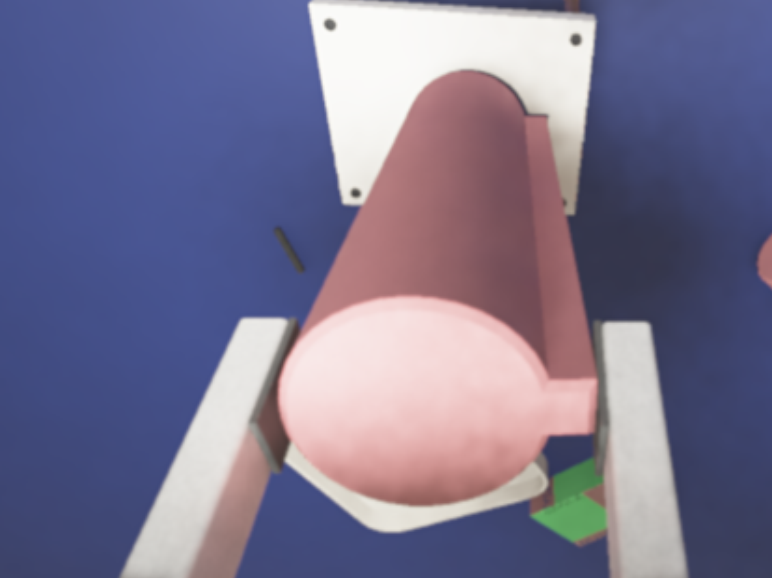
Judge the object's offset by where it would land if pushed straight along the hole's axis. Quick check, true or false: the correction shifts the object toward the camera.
False

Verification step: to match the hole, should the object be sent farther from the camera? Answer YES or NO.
YES

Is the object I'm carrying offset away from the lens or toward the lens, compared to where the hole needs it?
It's offset toward the lens.

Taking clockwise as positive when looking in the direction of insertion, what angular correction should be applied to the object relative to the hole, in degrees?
3°

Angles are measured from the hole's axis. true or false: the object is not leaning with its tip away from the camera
false

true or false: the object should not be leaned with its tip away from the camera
true

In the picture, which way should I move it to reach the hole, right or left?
right

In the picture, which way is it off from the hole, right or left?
left
